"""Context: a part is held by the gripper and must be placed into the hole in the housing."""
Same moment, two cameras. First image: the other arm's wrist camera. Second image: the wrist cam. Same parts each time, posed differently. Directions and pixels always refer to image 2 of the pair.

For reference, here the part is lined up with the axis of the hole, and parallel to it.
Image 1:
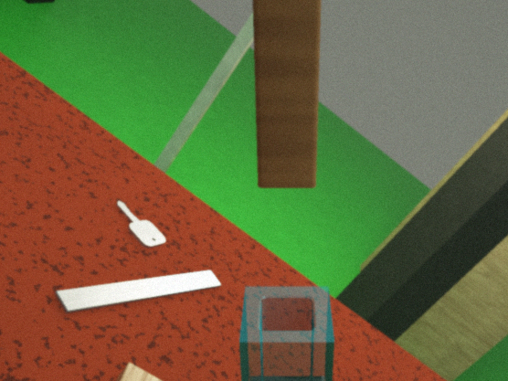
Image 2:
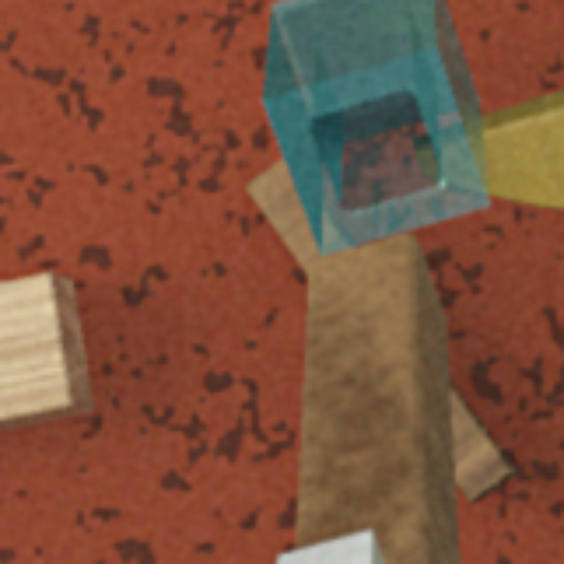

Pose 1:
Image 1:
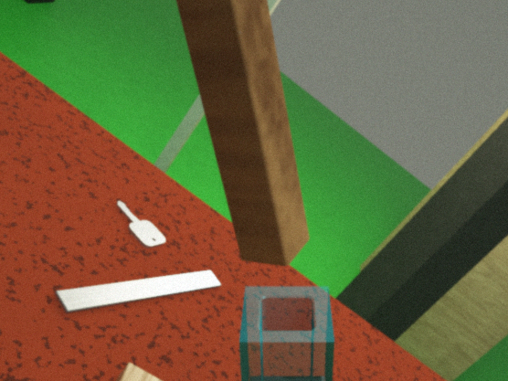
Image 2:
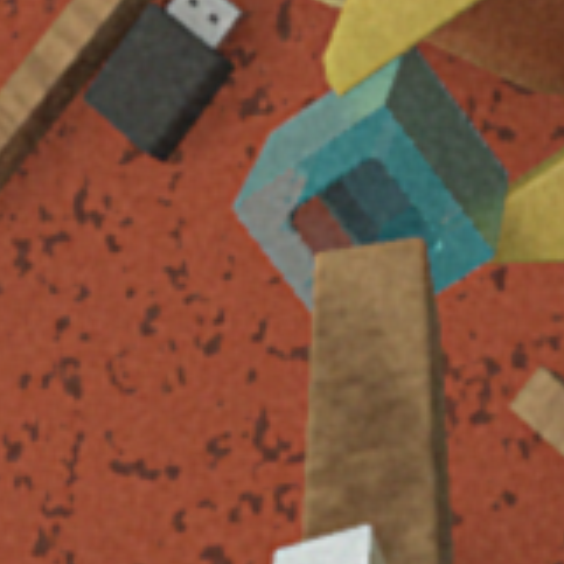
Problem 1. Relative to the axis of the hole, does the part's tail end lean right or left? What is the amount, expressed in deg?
8 deg right

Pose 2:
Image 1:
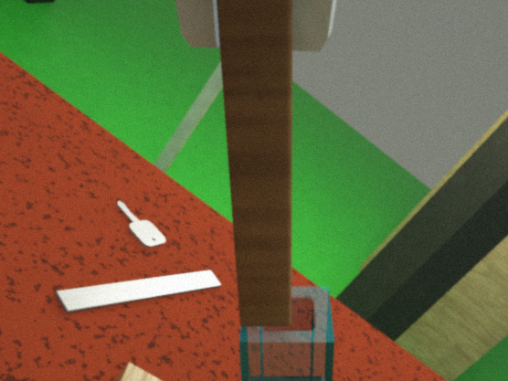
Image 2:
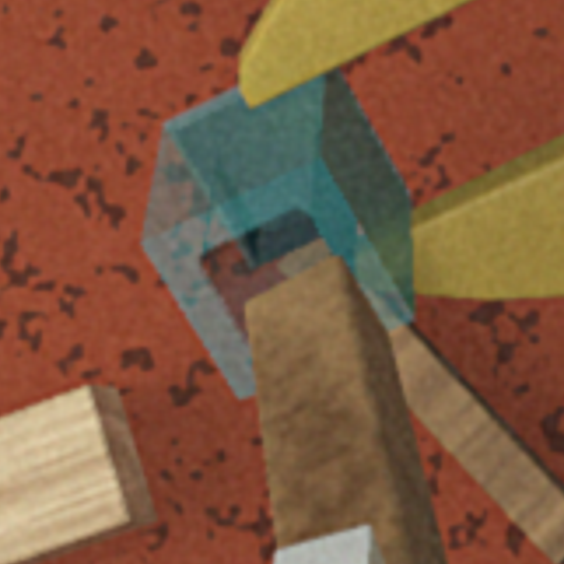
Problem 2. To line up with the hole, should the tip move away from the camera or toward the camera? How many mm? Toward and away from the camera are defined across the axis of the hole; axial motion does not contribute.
2 mm toward
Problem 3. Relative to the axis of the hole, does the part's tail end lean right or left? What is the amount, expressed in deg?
6 deg right

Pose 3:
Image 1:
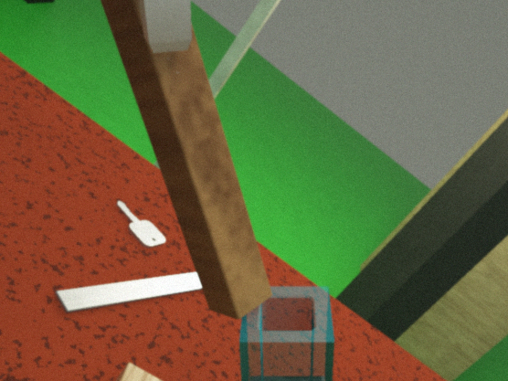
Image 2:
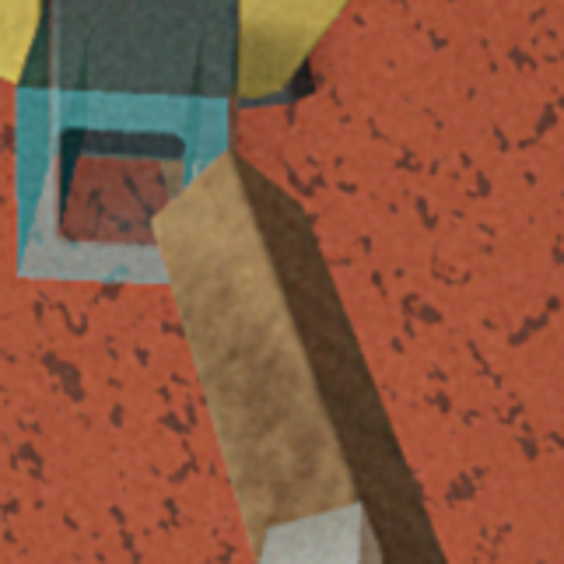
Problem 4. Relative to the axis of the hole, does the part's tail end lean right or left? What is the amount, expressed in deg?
15 deg right

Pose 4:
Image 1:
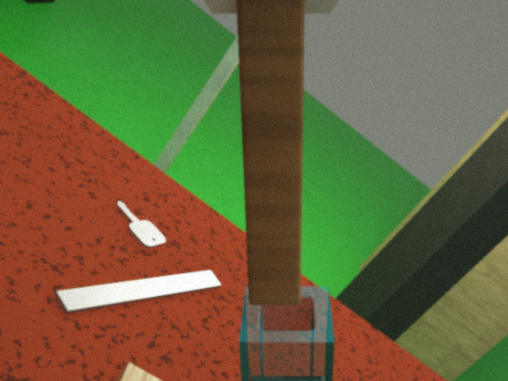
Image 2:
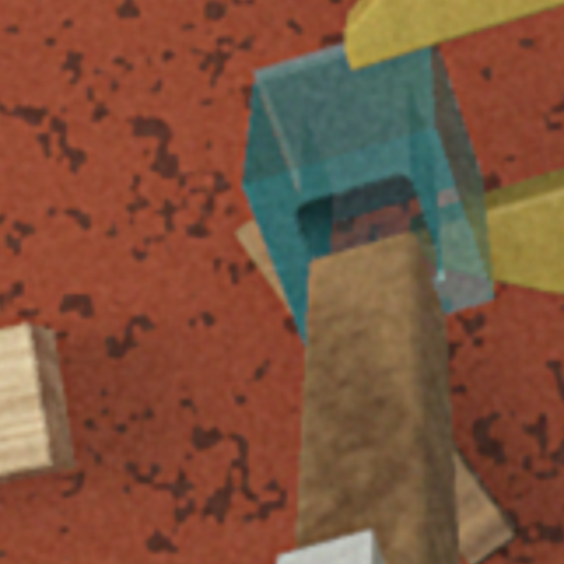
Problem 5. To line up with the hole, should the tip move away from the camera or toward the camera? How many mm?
2 mm toward
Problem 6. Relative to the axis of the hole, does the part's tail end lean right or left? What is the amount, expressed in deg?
0 deg
